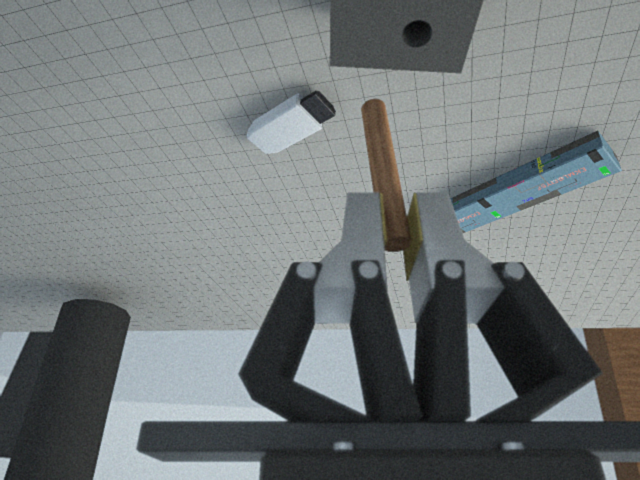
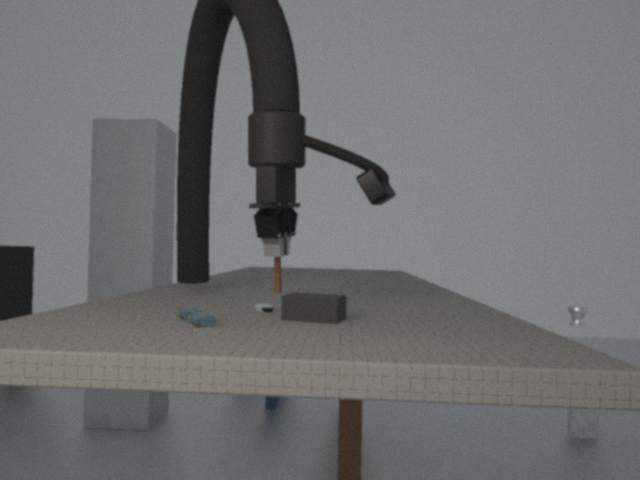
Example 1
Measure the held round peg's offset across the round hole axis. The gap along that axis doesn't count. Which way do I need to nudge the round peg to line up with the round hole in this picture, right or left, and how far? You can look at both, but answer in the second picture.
Right, 23 mm

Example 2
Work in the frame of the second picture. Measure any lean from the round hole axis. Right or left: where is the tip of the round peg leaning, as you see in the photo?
right

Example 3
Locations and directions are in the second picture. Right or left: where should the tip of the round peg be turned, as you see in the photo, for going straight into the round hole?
left

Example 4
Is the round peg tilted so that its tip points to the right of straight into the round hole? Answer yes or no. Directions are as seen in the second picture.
yes

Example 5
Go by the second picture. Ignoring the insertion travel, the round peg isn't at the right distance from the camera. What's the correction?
Bring it closer to the camera.

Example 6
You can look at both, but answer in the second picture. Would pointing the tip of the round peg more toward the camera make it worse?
No

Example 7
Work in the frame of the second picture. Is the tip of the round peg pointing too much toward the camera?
No
